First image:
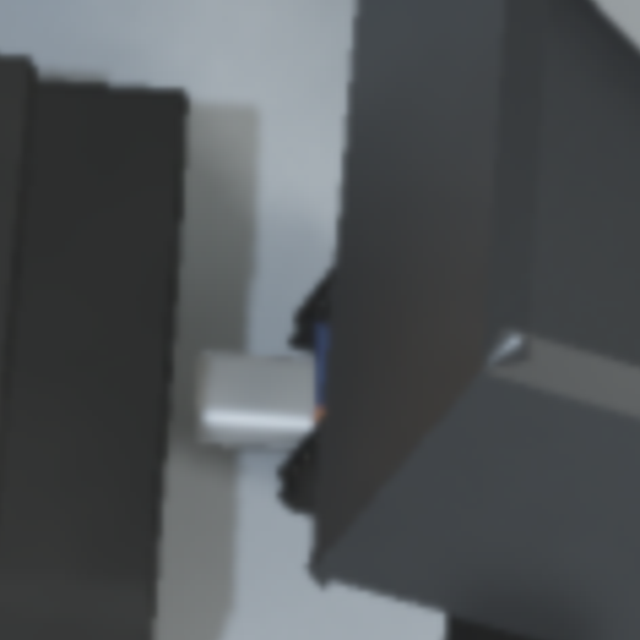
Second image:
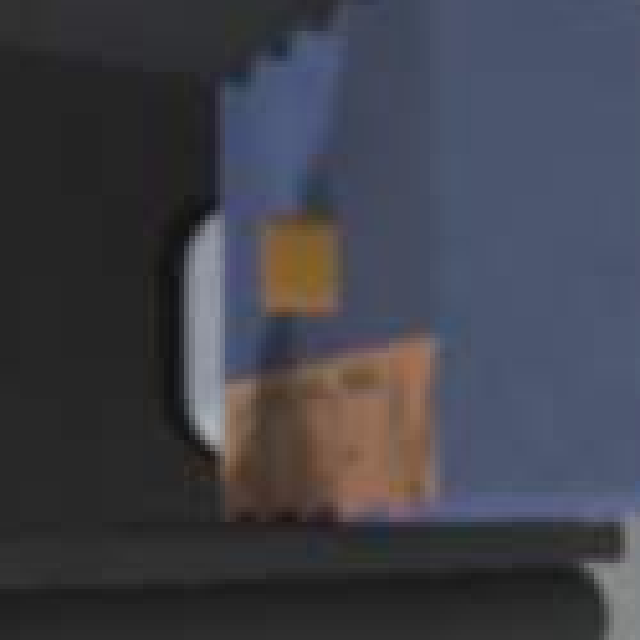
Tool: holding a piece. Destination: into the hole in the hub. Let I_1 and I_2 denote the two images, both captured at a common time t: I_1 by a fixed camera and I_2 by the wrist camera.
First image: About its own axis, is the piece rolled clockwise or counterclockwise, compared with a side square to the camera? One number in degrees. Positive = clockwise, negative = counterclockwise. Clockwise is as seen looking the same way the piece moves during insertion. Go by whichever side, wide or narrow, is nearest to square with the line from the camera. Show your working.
Across its tip, its midline runs from (194, 435) to (199, 357)
Square to the camera, that would run from (193, 442) to (199, 350)
So it's rolled about 32° clockwise
So: 32

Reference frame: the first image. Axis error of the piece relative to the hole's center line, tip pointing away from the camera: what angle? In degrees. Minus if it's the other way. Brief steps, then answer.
If it were straight, the piece would be seen about 90° from end-on
It's seen about 90° from end-on
Its tail end leans 90 - 90 = 0°
So: 0

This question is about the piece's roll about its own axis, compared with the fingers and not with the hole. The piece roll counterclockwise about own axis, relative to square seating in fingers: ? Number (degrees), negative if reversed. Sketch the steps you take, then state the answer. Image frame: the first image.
Across its tip, its midline runs from (194, 435) to (199, 357)
Square in the fingers, that would run from (194, 435) to (199, 357)
So it's rolled about 0°
So: 0

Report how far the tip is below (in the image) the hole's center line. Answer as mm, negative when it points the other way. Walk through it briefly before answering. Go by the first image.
Tip at (196, 396), hole at (170, 391)
Gap along the axis ≈ 2.6 mm
Pushed straight in, it lands at (170, 394)
Its miss has a component of 3.1 px down in the image
Scale that way ≈ 10.12 px/mm
Offset = 3.1 / 10.12 = 0.3 mm
So: 0.3

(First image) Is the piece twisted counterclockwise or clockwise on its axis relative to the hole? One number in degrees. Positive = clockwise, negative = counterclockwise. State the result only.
0

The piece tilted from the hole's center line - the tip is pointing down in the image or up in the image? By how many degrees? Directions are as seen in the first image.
0°

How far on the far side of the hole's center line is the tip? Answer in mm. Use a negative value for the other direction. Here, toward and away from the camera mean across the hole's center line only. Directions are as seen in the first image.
-0.6
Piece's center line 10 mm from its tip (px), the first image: (296, 403)
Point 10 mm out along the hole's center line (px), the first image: (270, 398)
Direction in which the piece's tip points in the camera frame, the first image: [-1.00, -0.06, 0.06]
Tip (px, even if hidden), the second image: (262, 335)
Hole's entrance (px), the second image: (253, 326)
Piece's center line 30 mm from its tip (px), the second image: (549, 249)
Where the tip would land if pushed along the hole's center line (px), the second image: (244, 341)
